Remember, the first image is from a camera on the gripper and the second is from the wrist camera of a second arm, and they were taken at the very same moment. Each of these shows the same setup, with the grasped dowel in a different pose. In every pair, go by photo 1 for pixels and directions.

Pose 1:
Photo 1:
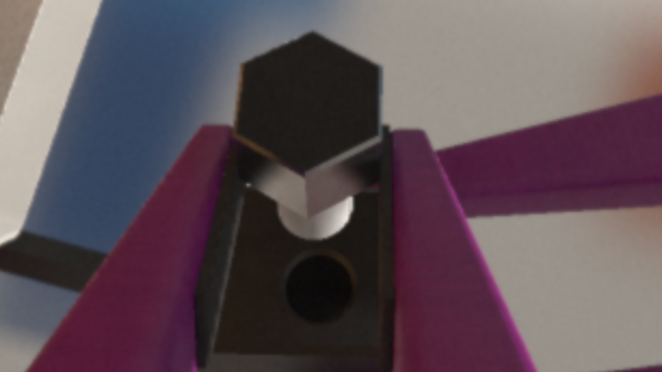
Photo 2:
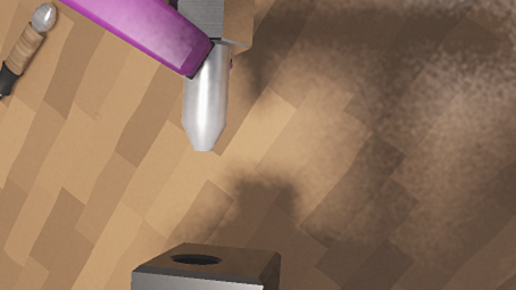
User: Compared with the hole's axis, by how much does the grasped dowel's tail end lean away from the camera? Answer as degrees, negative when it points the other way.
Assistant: 0
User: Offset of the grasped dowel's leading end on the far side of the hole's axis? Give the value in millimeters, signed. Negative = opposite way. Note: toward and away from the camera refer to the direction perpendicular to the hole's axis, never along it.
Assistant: 0.0
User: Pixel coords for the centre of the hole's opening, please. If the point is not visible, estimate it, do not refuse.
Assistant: (318, 285)

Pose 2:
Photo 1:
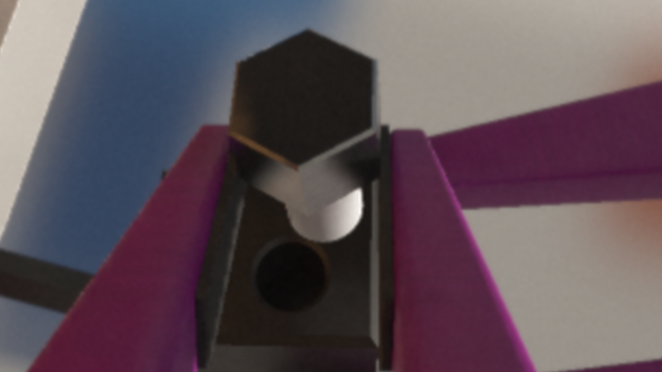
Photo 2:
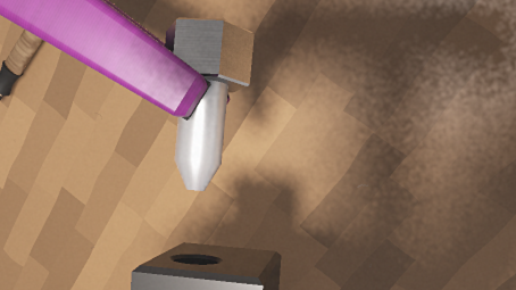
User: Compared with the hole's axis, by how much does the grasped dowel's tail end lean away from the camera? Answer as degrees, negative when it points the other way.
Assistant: 1
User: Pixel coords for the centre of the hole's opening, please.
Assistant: (290, 273)
